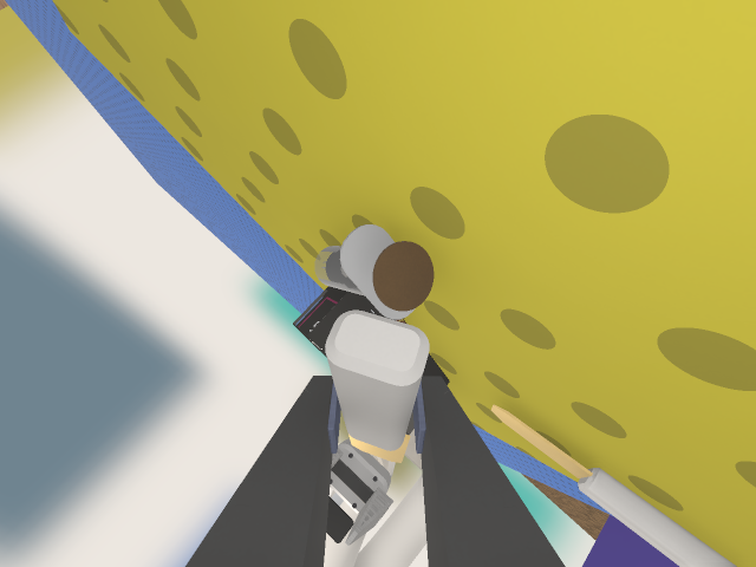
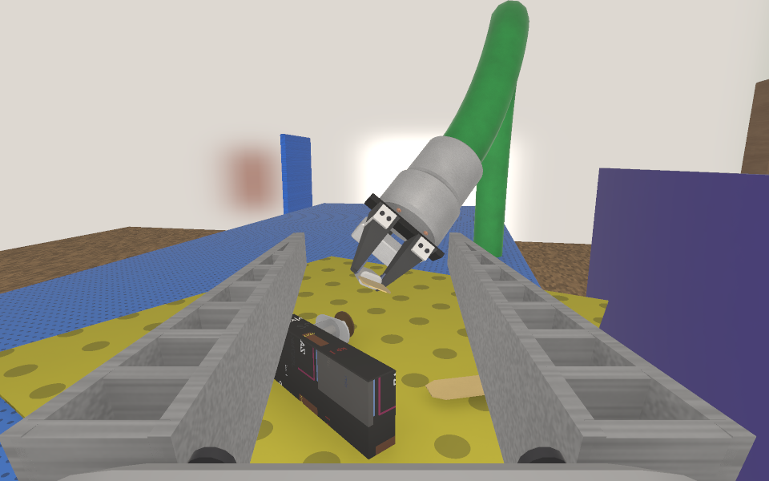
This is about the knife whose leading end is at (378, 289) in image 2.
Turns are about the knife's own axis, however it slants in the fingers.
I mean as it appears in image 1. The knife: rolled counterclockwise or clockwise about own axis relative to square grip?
Clockwise

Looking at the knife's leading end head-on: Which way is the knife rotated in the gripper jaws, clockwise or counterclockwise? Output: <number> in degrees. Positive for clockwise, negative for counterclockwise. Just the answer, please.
-18

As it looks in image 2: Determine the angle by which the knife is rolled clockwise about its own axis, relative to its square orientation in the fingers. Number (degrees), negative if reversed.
-18
